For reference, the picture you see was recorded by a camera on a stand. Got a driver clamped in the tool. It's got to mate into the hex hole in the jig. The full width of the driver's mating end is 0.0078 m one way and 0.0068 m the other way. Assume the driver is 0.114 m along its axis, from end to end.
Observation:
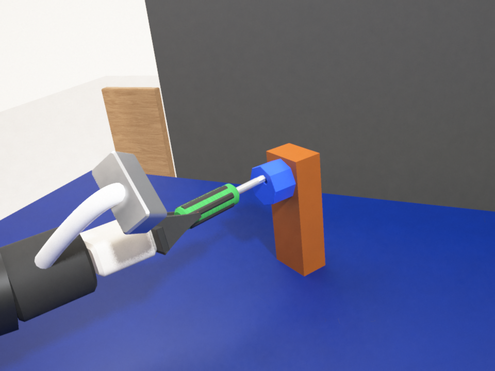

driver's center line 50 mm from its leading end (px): (229, 195)
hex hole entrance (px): (264, 180)
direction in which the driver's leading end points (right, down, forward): [0.71, -0.36, 0.61]

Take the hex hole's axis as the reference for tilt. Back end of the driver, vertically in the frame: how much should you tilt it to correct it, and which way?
4°, up

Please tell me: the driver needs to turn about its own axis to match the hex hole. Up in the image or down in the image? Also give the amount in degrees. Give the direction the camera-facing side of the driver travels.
Hard to tell from this view: somewhere between 23 degrees up and 39 degrees down. I'd look again from closer, or from another side.
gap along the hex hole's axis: 1.6 mm
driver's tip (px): (263, 178)
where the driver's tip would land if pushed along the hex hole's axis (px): (264, 177)

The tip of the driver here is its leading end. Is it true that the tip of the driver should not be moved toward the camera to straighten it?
No

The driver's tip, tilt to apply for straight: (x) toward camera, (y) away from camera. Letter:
x
